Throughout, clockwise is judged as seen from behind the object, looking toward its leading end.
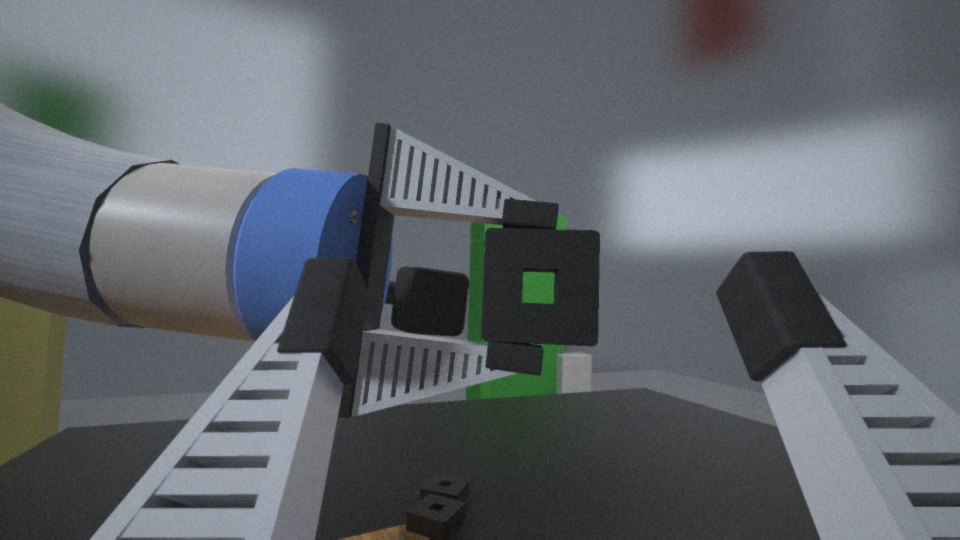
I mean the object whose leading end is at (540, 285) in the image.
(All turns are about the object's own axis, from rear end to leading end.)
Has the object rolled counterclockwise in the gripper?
no
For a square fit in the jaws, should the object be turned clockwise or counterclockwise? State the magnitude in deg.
counterclockwise, 4°
